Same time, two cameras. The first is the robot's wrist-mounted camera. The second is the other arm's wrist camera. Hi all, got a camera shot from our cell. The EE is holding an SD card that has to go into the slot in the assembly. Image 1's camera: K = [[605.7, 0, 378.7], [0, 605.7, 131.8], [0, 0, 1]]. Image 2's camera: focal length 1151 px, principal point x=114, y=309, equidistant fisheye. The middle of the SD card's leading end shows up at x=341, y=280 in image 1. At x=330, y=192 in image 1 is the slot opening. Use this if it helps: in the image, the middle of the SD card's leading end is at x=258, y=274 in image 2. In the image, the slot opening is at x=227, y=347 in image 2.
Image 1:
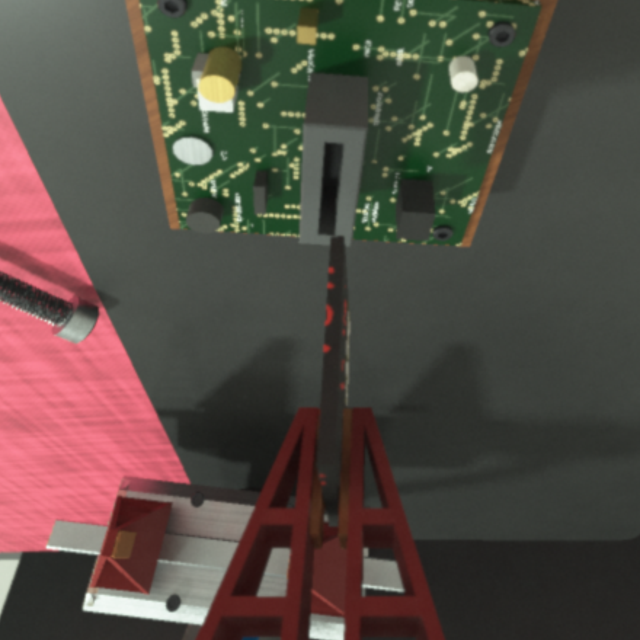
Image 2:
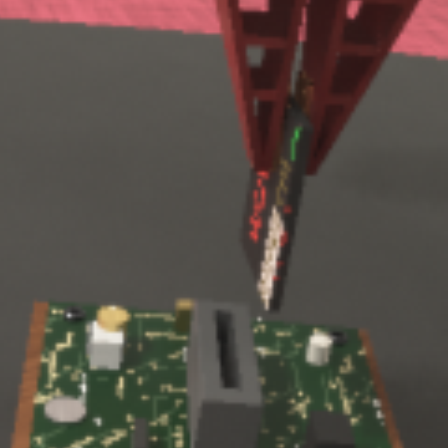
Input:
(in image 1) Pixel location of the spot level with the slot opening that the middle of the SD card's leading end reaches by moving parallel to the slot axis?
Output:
x=344, y=202
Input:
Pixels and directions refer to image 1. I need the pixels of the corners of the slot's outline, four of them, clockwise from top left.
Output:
x=324, y=141, x=344, y=143, x=335, y=235, x=317, y=234
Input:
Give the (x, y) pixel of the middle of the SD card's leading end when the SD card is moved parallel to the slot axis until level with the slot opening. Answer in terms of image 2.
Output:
x=243, y=356
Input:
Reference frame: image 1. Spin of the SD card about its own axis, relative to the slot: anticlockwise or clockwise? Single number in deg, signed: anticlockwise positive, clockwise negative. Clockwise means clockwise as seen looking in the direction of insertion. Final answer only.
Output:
6.4
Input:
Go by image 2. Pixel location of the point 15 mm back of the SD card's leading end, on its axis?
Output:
x=272, y=194
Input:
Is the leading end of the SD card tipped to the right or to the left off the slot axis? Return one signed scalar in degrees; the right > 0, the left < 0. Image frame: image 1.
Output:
0.0
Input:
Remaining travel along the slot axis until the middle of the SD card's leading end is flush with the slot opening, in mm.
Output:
16.6 mm
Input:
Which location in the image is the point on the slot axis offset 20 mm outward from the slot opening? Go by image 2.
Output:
x=244, y=248
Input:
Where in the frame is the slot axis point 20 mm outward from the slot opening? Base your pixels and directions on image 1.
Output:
x=323, y=289
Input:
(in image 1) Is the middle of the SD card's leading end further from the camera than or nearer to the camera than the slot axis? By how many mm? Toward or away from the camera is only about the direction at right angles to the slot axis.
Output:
further, 2.5 mm
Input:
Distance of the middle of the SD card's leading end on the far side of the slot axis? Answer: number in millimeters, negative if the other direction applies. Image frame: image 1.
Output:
2.5
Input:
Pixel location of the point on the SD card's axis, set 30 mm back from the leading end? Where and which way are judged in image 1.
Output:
x=332, y=482
